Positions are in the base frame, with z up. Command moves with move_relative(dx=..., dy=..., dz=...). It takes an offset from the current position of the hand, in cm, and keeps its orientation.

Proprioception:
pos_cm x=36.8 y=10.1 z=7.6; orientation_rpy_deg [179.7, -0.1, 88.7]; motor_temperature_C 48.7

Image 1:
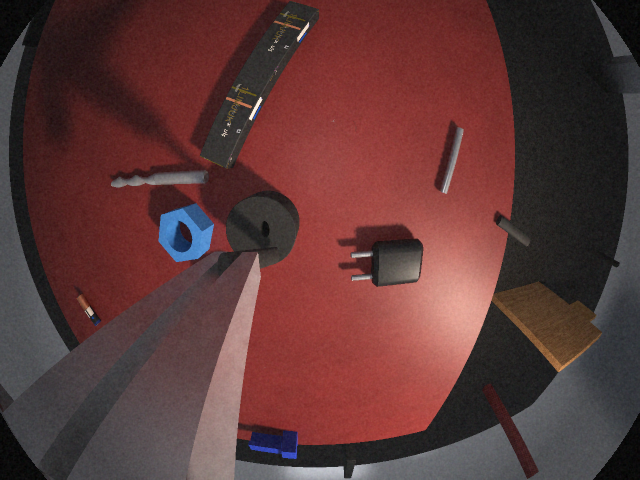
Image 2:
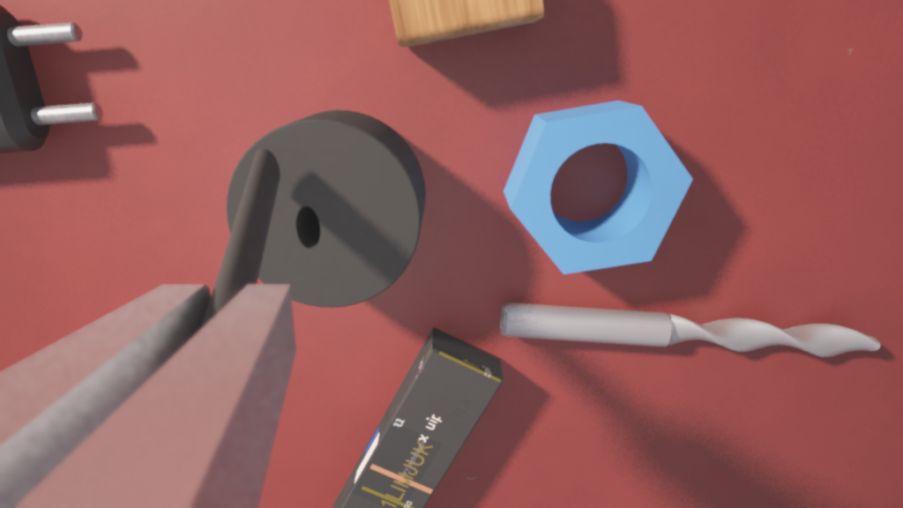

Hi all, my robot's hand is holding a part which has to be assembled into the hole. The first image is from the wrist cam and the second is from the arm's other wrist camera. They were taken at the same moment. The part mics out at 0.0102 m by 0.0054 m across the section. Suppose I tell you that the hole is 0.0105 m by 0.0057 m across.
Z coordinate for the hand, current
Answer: 7.6 cm
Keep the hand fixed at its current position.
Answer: move_relative(dx=0.0, dy=0.0, dz=0.0)
